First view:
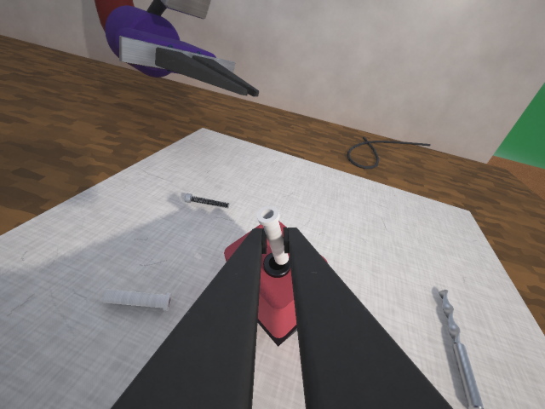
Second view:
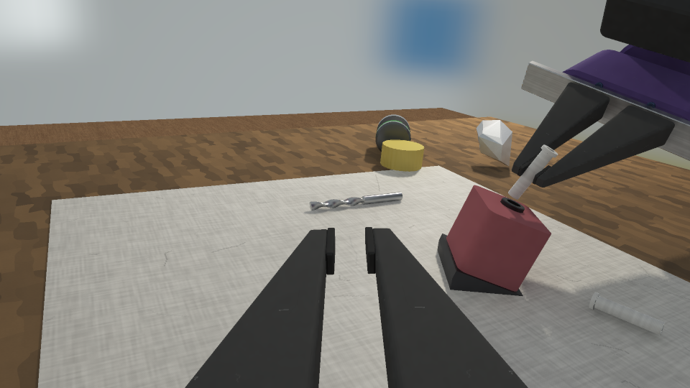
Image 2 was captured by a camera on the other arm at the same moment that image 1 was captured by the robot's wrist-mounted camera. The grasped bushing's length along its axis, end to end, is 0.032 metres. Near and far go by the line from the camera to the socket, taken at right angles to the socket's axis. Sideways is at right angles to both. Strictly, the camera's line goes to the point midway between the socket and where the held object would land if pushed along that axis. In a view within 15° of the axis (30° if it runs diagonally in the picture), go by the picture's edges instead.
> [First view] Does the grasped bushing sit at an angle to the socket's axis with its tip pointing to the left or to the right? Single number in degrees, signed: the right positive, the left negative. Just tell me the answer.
+10.3
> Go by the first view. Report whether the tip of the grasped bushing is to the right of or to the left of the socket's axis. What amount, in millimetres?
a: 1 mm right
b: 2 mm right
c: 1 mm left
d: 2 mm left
b
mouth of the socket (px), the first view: (277, 262)
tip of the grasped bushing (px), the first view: (281, 258)
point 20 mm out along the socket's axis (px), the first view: (276, 237)
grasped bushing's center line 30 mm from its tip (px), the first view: (268, 217)
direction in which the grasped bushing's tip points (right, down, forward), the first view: [0.20, 0.69, 0.70]
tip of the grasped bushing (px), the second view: (513, 195)
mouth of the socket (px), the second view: (513, 203)
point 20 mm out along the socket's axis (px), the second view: (531, 171)
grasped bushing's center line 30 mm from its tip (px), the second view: (548, 152)
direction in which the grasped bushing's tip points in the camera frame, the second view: [-0.48, 0.77, 0.42]
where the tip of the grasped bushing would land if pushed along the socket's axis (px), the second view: (510, 200)
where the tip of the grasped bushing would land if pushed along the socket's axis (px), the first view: (281, 262)
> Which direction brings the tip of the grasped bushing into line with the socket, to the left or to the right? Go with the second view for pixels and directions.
right
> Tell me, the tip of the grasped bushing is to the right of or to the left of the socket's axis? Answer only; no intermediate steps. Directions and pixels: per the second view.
left
